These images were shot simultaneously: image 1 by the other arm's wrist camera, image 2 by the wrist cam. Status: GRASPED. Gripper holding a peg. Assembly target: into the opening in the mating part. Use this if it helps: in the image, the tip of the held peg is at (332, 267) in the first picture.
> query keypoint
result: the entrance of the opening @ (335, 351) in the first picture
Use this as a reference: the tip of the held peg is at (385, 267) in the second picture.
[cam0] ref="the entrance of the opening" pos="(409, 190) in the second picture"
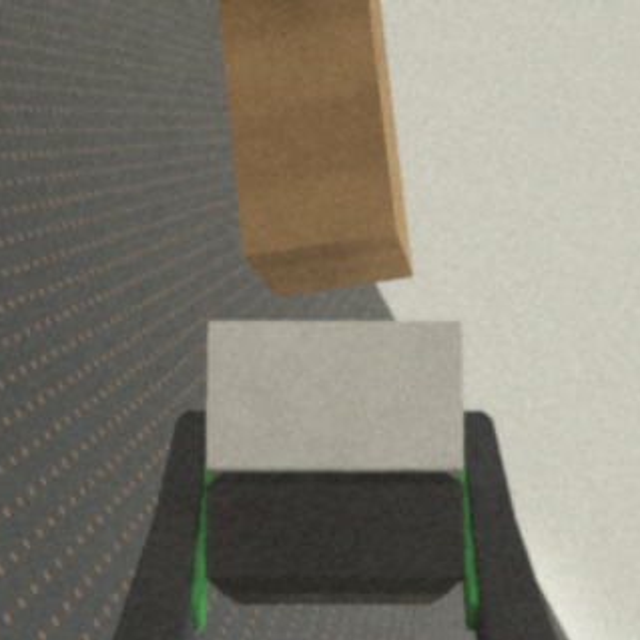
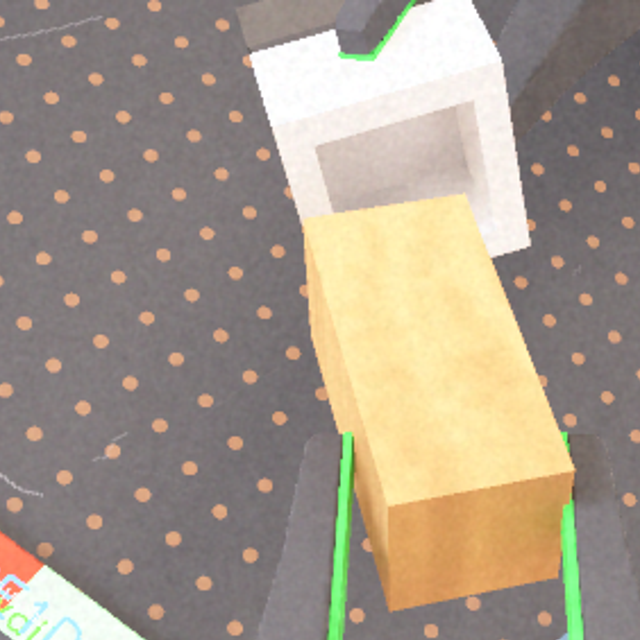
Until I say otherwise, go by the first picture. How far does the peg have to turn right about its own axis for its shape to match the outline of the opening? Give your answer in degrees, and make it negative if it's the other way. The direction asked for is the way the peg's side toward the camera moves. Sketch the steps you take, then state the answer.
Across its tip, its midline runs from (261, 278) to (405, 255)
Matched to the opening, that would run from (259, 274) to (405, 259)
So it's rolled about 10° left
So: +10
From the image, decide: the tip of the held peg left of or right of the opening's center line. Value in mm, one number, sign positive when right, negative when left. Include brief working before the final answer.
Tip at (332, 267), opening at (335, 351)
Gap along the axis ≈ 11.9 mm
Pushed straight in, it lands at (332, 363)
Its miss has a component of 2.4 px left
Scale that way ≈ 8.56 px/mm
Offset = 2.4 / 8.56 = 0.3 mm
So: -0.3
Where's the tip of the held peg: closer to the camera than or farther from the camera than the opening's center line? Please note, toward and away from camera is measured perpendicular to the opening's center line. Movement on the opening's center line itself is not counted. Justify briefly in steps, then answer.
The first picture: tip at (332, 267), opening at (335, 351)
The second picture: tip at (385, 267), opening at (409, 190)
Let g be the gap along the axis, d the offset away from the first picture's camera, and s the offset to the right in the first picture
s ≈ -0.3 mm
In the first picture it looks 10.1 mm out along the axis: 0.97 g - 0.24 d = 10.1
In the second picture it looks -5.7 mm across the axis (right is positive): -0.99 d + 0.13 s = -5.7
Solving: g = 11.8 mm, d = 5.7 mm
So: Farther
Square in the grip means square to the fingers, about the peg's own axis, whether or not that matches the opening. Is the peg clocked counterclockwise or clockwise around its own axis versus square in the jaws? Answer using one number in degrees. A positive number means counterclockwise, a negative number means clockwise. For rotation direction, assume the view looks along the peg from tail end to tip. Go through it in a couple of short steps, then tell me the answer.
Across its tip, its midline runs from (261, 278) to (405, 255)
Square in the fingers, that would run from (260, 277) to (405, 256)
So it's rolled about 2° clockwise
So: -2
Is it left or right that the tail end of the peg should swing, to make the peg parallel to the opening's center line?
Right
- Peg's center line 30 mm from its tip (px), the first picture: (306, 35)
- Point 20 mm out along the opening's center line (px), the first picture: (335, 184)
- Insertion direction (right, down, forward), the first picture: [0.00, 0.99, -0.14]
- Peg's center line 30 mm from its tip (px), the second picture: (454, 471)
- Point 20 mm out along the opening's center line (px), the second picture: (451, 295)
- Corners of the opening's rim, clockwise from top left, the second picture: (313, 146), (473, 99), (496, 230), (350, 273)
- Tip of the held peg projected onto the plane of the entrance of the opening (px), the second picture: (363, 205)
